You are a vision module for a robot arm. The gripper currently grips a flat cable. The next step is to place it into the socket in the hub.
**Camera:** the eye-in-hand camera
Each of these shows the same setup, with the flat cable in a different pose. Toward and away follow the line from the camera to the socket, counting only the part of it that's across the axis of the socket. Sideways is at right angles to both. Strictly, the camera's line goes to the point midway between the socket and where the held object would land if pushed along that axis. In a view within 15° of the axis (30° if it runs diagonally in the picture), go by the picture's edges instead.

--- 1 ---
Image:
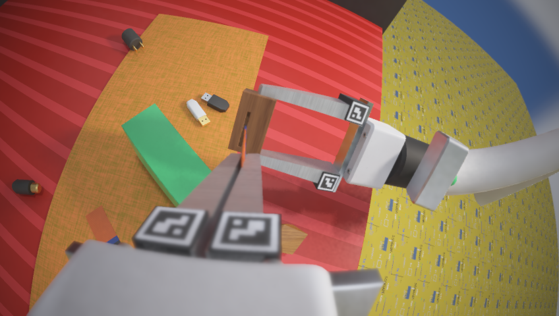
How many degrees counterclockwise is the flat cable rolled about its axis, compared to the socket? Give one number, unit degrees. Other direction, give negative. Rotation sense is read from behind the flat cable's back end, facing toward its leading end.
13

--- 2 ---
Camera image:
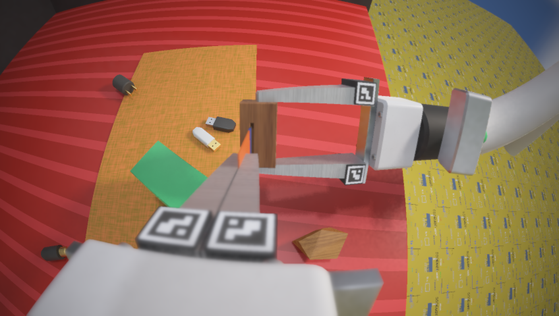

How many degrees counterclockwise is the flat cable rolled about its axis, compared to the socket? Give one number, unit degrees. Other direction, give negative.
0

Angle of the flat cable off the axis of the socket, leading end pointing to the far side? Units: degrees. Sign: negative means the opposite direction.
0

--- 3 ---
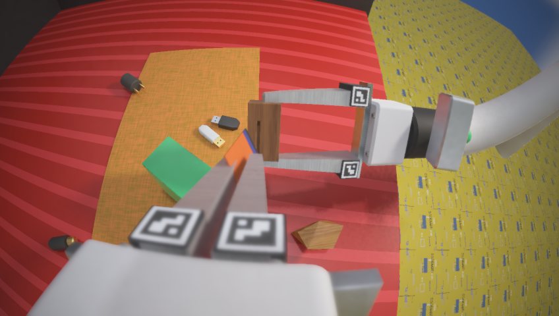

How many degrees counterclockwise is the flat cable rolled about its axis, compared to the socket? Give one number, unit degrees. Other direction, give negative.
27

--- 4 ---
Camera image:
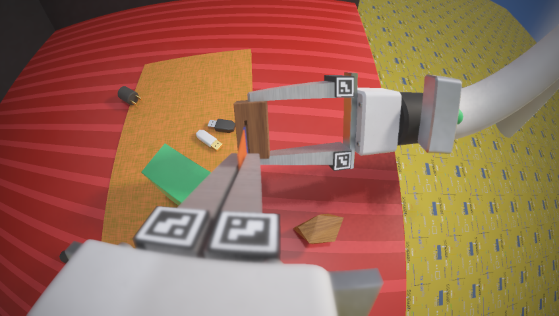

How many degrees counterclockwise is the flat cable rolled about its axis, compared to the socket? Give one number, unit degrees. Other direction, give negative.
1

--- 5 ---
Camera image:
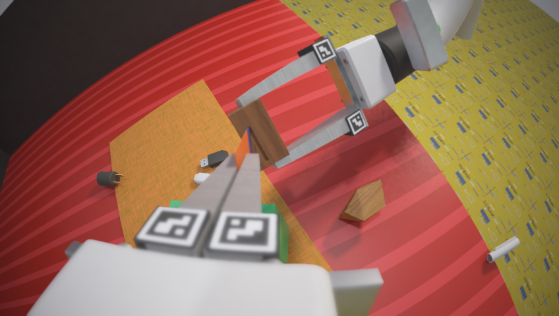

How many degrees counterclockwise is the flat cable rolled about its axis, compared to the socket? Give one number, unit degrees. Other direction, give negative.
-22

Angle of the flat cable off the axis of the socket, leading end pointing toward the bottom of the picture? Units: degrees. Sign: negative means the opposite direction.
-7

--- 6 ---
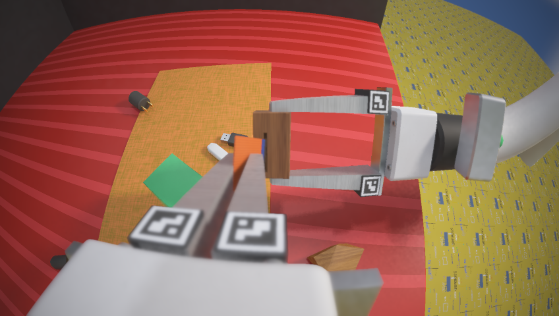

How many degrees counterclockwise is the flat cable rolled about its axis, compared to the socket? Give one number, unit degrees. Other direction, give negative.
-2

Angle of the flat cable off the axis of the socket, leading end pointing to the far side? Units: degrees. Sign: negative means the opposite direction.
9

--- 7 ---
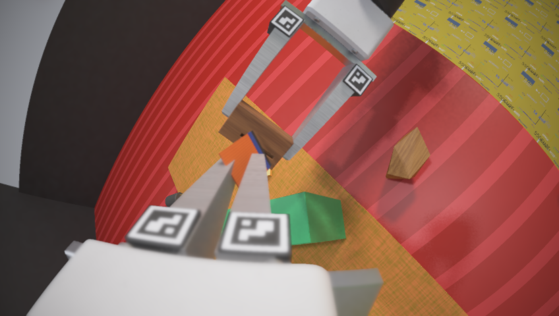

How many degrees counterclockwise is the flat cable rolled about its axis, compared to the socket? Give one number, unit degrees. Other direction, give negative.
-23

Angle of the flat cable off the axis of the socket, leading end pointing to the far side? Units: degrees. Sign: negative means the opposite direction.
0

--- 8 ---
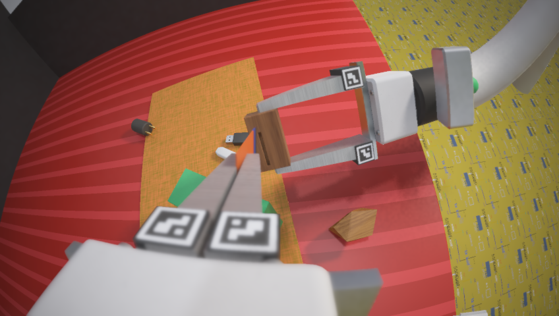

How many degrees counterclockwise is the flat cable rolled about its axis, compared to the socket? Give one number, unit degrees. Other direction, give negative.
-16
